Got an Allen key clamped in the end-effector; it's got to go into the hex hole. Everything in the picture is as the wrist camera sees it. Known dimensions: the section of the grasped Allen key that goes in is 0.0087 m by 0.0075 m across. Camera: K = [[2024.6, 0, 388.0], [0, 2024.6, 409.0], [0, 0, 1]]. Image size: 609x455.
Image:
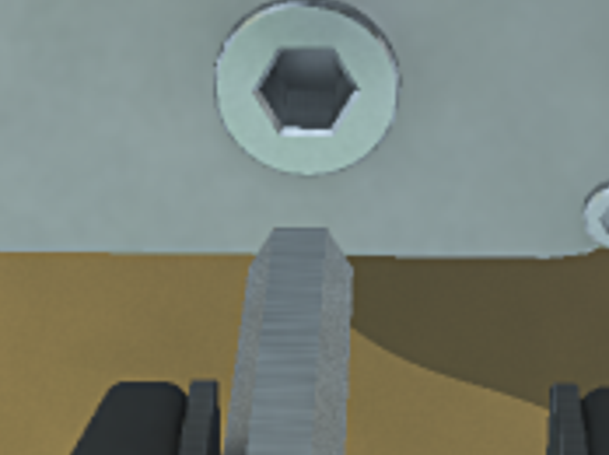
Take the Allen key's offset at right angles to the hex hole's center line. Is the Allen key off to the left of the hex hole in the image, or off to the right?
It's off to the right.

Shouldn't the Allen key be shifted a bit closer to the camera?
Yes

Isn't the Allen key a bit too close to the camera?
No
